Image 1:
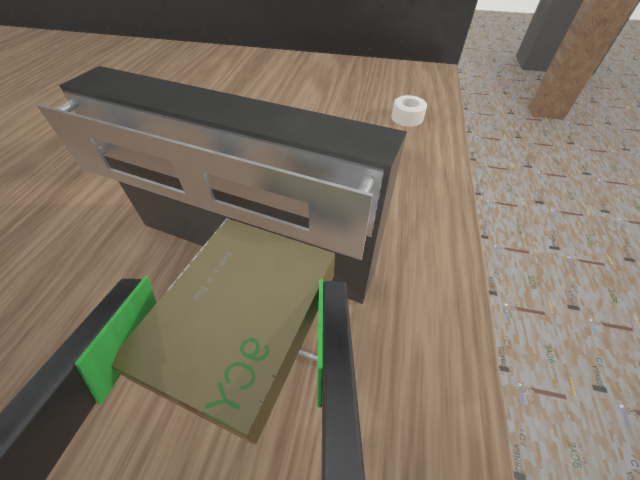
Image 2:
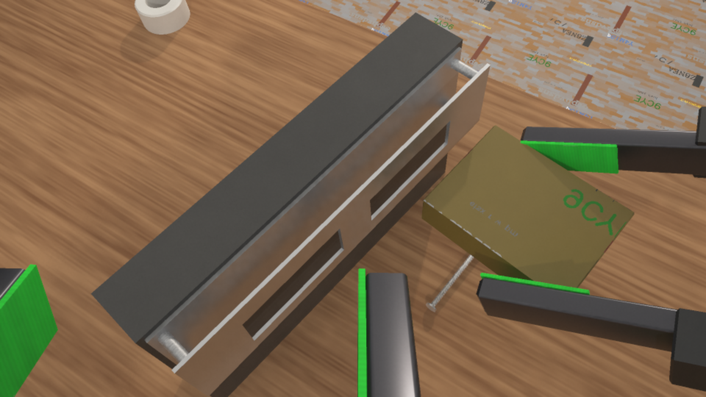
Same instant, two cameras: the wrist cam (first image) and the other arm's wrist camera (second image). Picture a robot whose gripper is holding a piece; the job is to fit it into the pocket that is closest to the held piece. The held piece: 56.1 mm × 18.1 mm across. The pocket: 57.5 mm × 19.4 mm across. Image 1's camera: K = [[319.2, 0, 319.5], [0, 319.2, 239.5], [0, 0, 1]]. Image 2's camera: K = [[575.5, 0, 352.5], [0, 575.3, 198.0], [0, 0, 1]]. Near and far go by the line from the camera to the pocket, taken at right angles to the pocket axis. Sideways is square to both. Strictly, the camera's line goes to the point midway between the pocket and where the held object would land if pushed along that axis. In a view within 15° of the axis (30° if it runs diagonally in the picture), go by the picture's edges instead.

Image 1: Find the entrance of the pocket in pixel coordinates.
(256, 202)

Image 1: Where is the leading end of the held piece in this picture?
(280, 246)

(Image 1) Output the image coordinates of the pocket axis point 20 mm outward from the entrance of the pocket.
(234, 229)

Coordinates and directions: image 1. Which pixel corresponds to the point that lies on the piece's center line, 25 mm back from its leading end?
(254, 287)

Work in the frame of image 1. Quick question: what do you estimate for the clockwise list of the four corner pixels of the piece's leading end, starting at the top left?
(228, 218), (334, 253), (333, 274), (235, 240)

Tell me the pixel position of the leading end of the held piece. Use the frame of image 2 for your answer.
(457, 170)

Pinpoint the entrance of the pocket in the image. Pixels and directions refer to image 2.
(411, 170)

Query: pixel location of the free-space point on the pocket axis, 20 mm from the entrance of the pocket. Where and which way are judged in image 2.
(444, 194)

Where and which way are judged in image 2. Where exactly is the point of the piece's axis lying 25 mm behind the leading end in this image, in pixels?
(500, 199)

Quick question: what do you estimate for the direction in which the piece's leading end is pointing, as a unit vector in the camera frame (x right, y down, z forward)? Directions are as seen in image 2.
[-0.74, -0.57, 0.37]

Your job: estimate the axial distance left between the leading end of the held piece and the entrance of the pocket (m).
0.0137

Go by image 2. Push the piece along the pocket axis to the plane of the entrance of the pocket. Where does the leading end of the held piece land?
(436, 156)

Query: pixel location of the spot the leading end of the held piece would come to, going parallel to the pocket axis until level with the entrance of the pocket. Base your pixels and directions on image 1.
(292, 227)

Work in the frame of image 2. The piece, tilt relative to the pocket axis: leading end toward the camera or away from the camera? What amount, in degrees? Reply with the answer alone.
1 degree toward

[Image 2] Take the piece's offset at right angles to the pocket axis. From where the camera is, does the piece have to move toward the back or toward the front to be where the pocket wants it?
front

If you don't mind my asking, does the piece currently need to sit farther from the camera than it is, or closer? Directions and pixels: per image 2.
closer

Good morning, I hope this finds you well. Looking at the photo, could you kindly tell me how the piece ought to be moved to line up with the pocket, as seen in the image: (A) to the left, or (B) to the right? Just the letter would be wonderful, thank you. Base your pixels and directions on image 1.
A
